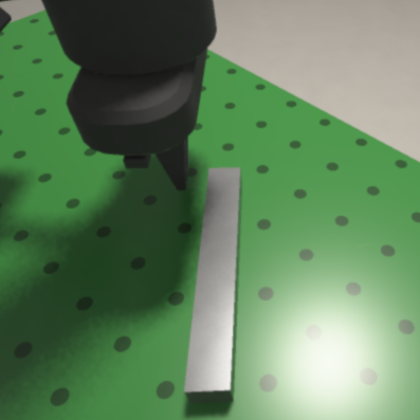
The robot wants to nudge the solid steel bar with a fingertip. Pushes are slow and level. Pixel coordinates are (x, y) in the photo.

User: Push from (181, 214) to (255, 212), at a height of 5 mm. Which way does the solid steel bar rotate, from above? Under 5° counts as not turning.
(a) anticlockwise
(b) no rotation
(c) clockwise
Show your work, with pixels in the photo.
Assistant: In the photo, it goes mostly right.
The center of mass is at (219, 266). Projected to the push's height, it's at (220, 270).
The push's line passes above the center of mass.
Pushing right, above the center of mass, turns it clockwise.
Answer: c
